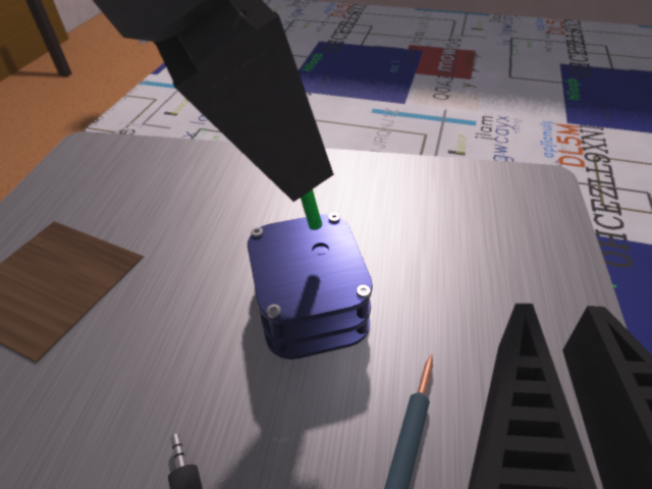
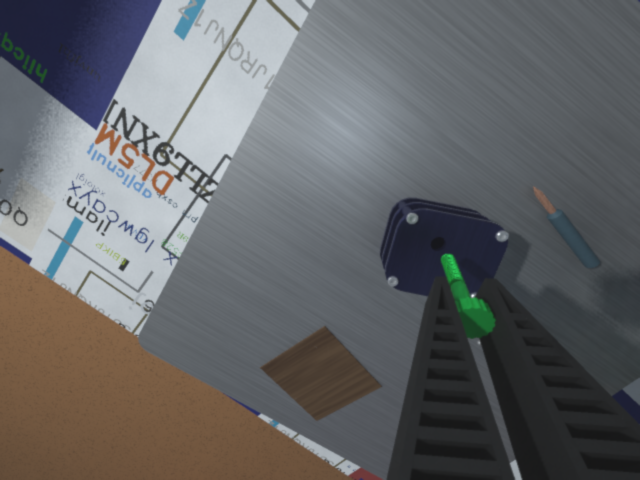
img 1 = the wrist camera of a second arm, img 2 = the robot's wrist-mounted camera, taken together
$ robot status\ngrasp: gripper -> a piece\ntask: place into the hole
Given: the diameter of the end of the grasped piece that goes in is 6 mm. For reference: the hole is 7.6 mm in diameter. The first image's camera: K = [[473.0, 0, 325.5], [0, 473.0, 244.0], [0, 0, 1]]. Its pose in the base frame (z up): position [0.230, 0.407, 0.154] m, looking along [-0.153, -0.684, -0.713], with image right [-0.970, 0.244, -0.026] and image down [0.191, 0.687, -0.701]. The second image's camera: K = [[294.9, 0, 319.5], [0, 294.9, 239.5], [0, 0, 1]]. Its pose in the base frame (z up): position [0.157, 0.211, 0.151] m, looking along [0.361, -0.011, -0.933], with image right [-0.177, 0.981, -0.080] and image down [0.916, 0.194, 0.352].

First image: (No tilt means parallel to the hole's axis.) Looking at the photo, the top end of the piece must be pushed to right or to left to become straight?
right

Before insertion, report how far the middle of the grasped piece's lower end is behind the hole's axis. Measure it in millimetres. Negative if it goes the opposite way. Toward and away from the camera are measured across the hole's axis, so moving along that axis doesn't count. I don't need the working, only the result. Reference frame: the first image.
-0.9
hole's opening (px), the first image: [320, 248]
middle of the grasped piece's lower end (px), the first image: [315, 225]
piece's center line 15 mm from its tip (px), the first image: [307, 197]
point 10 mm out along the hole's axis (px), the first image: [319, 231]
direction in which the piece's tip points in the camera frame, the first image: [0.20, 0.70, 0.68]
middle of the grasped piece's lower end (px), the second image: [447, 258]
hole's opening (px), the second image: [438, 244]
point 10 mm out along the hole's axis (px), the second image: [444, 251]
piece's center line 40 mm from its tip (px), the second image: [471, 321]
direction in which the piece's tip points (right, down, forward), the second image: [0.17, -0.48, 0.86]
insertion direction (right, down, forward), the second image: [0.08, -0.35, 0.93]
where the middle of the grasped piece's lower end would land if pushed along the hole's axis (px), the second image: [438, 247]
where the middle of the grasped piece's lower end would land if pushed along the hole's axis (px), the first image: [317, 250]

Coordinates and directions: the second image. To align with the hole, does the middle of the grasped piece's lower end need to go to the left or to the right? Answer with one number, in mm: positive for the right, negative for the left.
-0.3
